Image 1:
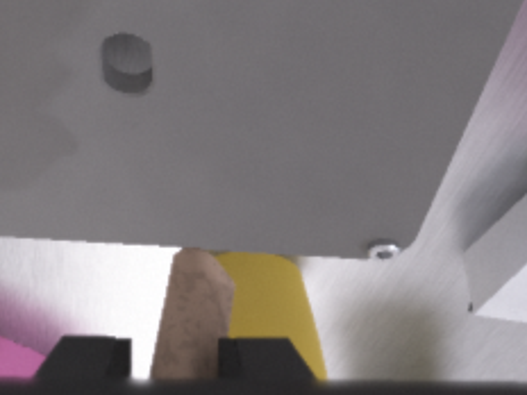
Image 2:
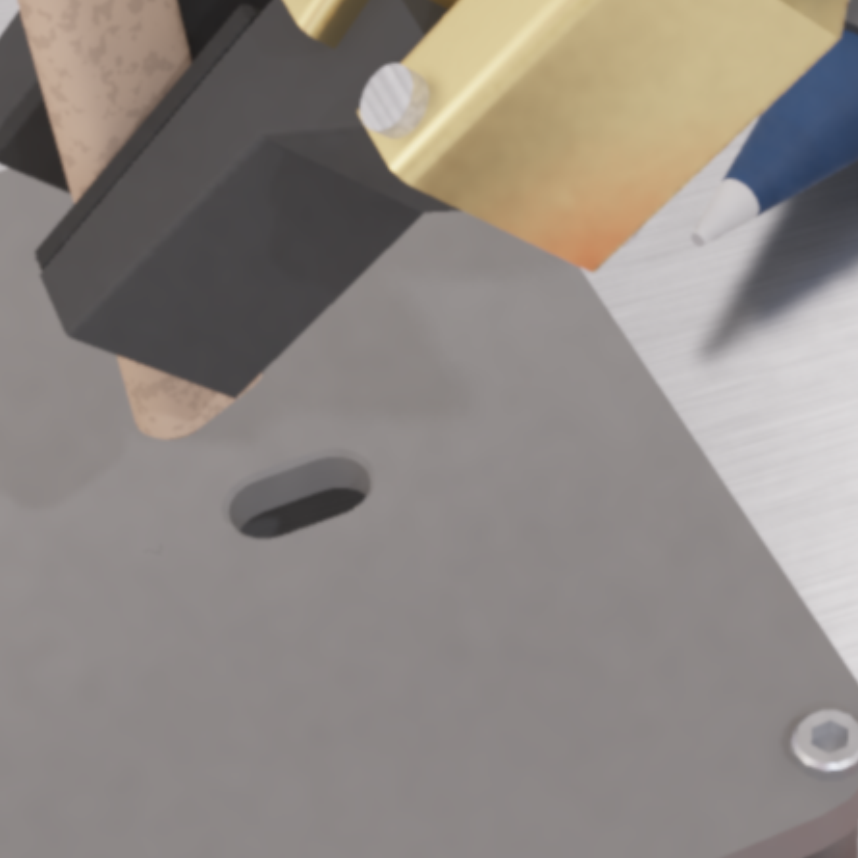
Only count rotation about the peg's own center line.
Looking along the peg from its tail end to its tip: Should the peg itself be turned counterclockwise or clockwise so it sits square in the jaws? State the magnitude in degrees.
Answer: 27° clockwise

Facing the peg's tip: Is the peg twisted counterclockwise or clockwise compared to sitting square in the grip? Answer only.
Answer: clockwise
